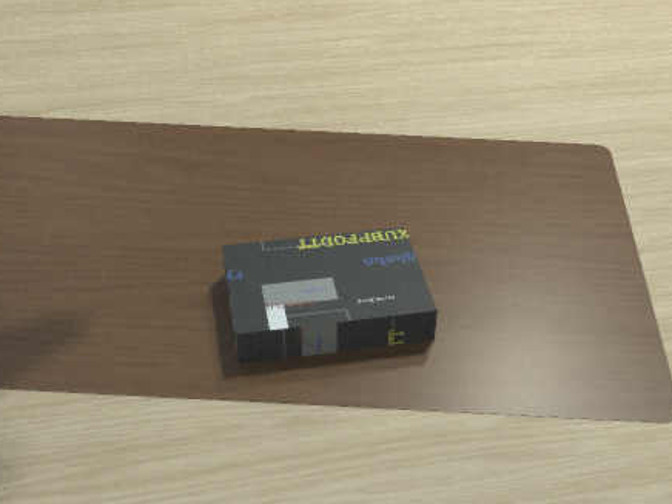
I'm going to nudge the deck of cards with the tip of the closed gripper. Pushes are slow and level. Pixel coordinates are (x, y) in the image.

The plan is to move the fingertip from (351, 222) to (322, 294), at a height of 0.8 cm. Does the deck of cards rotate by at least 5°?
No.
